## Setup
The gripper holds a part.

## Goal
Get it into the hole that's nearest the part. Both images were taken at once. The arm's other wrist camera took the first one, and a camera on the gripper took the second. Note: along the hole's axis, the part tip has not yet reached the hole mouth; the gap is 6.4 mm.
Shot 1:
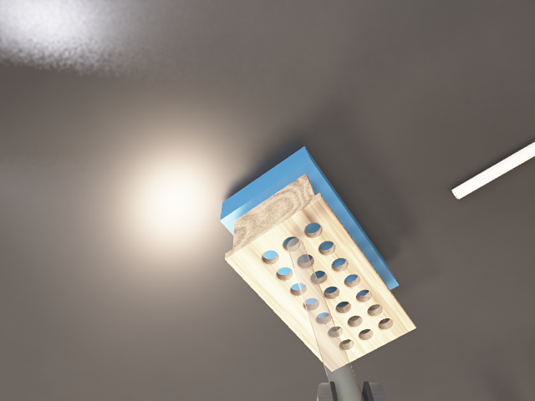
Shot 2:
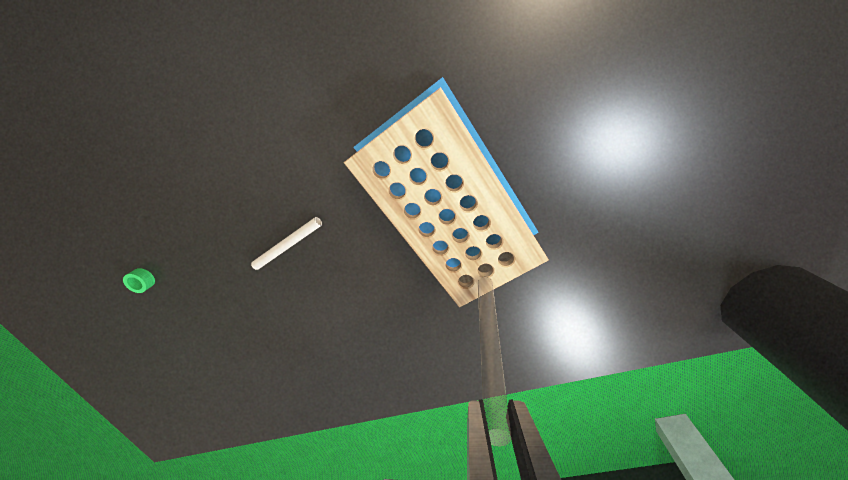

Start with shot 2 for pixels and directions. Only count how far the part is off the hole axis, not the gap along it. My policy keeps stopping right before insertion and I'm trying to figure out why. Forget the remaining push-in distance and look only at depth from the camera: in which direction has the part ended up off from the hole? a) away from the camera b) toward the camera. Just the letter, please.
a
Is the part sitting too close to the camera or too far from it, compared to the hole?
Too far
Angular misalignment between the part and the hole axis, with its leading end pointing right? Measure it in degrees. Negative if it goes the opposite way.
4
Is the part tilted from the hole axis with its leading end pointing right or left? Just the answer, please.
right
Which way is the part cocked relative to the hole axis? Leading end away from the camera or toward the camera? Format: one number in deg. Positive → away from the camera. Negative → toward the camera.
1
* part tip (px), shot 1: (295, 244)
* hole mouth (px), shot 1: (291, 244)
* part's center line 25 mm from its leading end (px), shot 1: (305, 274)
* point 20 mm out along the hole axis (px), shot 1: (296, 267)
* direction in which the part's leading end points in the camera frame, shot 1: [-0.12, -0.44, 0.89]
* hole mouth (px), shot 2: (485, 270)
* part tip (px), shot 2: (484, 282)
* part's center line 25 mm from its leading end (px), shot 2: (487, 308)
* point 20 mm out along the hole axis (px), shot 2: (489, 289)
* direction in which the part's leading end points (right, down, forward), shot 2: [0.12, -0.42, 0.90]
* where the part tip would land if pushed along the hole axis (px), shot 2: (483, 276)
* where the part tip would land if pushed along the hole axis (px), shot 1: (293, 238)
